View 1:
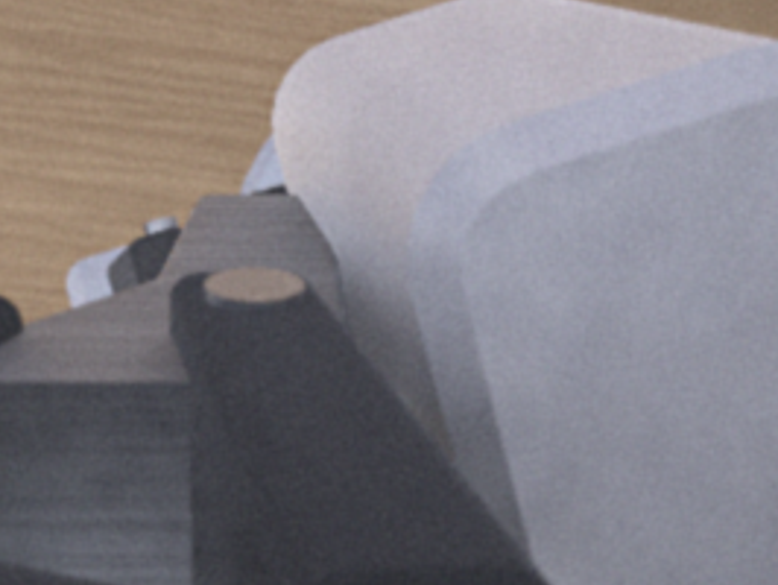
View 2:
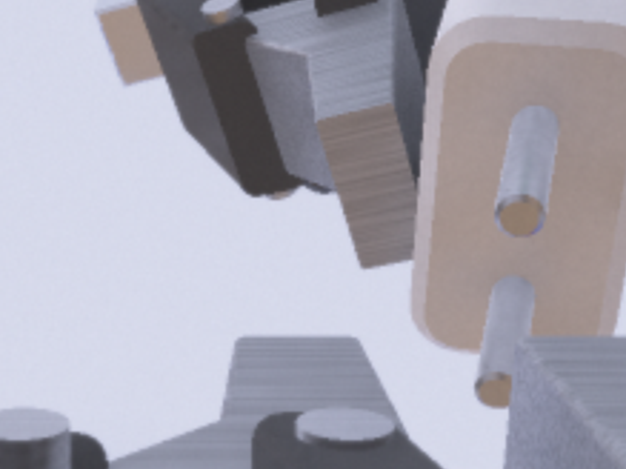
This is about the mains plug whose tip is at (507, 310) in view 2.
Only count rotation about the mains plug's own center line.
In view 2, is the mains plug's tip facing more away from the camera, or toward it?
toward
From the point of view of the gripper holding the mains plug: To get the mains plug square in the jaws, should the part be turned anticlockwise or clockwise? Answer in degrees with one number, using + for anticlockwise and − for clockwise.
-17
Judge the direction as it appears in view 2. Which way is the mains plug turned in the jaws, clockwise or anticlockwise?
clockwise
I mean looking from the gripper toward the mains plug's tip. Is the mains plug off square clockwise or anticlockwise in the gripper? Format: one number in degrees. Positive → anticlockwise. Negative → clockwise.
17
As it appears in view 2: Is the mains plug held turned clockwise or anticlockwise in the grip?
clockwise
